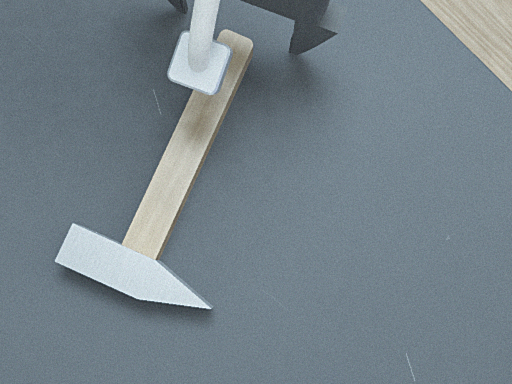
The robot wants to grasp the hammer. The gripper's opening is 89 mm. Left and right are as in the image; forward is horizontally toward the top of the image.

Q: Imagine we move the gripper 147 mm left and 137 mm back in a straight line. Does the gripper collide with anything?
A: Yes
